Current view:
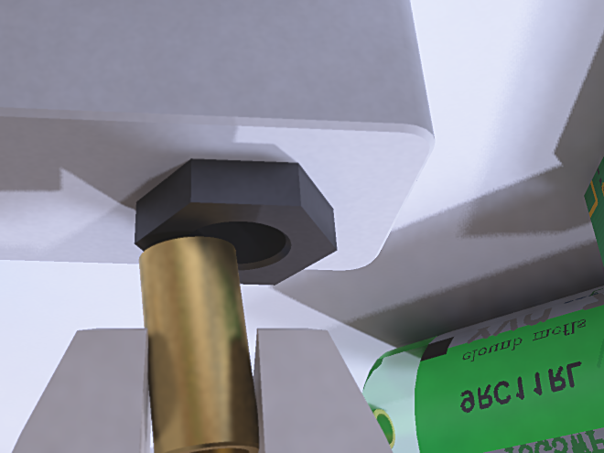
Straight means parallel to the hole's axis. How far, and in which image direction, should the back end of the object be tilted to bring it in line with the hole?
6° to the left
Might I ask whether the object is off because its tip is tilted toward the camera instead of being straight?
Yes
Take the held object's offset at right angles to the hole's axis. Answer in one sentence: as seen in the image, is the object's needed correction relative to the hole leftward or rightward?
Its needed correction is rightward.
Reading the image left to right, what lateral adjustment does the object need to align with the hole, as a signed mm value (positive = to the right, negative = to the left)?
+5 mm
